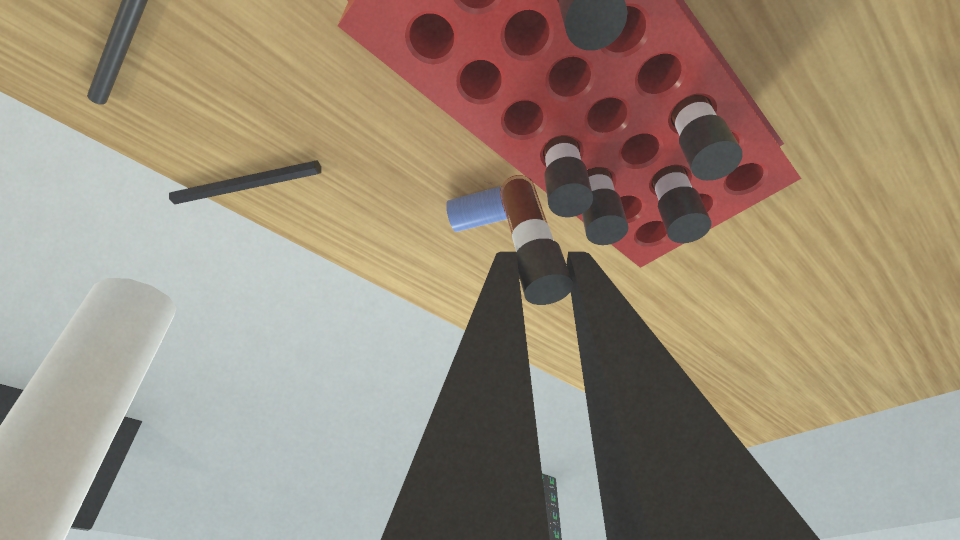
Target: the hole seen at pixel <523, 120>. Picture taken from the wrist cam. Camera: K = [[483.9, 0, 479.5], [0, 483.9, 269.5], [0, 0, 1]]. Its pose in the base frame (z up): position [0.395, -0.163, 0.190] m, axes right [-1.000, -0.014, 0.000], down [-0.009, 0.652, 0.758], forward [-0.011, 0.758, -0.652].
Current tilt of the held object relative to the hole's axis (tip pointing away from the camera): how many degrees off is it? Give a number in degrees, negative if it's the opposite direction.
-3
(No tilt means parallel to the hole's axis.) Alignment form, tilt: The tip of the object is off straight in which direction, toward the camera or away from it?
The tip is off straight by 3° toward the camera.
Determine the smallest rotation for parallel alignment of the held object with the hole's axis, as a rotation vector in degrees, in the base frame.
[1, 9, 0]
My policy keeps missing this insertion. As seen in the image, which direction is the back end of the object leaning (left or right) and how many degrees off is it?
Right, 9 degrees
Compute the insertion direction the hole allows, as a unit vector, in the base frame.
[0.00, 0.00, -1.00]
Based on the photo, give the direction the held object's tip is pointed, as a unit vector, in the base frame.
[0.16, -0.02, -0.99]
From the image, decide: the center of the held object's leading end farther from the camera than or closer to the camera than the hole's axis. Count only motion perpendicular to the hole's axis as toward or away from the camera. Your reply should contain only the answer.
Farther
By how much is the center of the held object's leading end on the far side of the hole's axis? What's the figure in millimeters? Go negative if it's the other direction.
17
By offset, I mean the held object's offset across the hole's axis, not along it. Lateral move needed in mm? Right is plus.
4 mm
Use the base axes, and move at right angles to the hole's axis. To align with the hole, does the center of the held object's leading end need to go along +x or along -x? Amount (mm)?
-x, 2 mm
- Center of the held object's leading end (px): (516, 187)
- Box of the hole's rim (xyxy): [504, 102, 543, 136]
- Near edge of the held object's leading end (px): (515, 175)
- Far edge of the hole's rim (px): (525, 136)
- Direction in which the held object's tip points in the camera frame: [-0.16, -0.76, 0.62]
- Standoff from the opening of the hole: 12 mm
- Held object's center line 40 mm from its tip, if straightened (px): (523, 280)
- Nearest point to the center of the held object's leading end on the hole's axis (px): (526, 142)
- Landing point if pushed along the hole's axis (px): (514, 164)
